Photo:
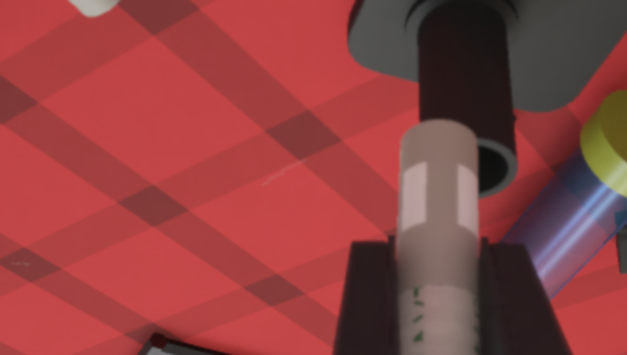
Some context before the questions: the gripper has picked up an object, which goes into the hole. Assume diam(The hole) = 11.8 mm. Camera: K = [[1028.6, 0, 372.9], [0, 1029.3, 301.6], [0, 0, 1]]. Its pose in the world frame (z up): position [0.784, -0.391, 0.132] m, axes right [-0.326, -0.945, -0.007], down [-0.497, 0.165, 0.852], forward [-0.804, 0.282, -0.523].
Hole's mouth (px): (468, 170)
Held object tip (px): (438, 142)
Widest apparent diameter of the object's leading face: 74 px
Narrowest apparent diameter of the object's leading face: 47 px
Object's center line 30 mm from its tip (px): (436, 335)
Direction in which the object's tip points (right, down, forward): [0.04, -0.86, 0.51]
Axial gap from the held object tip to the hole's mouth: 4.2 mm
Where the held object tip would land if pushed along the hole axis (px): (438, 119)
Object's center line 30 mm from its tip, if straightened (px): (445, 332)

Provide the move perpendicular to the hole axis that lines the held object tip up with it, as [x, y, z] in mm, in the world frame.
[-12.2, -1.3, 0.0]

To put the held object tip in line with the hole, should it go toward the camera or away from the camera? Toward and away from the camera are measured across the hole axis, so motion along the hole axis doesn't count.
Away

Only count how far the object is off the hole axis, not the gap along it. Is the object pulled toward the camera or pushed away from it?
pulled

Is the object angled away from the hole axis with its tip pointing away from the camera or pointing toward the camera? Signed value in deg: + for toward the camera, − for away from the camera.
1

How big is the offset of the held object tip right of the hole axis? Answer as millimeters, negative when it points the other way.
-4.1

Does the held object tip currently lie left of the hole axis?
Yes

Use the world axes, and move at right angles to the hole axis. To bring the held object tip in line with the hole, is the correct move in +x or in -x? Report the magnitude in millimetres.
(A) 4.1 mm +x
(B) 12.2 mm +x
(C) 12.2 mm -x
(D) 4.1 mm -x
C

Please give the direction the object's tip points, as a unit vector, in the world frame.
[0.01, -0.04, -1.00]

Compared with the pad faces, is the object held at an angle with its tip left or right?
Right

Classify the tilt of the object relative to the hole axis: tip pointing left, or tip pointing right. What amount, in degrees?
Right, 2°

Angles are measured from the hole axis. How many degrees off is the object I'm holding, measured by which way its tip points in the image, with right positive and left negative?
2°
